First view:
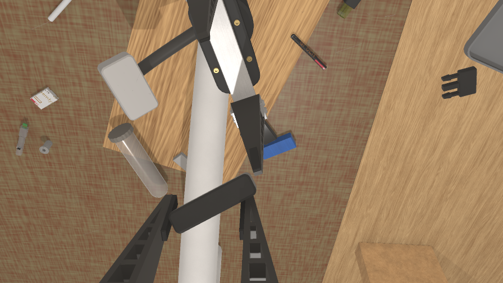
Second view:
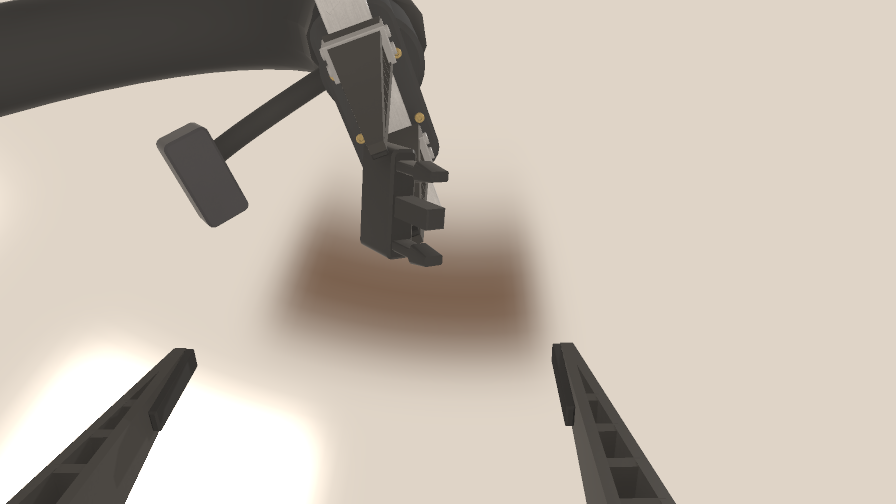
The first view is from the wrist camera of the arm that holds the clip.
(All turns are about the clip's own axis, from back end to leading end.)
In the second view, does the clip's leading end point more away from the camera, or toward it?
Toward
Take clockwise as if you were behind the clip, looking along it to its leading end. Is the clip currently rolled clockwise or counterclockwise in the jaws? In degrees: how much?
Counterclockwise, 26.8 deg
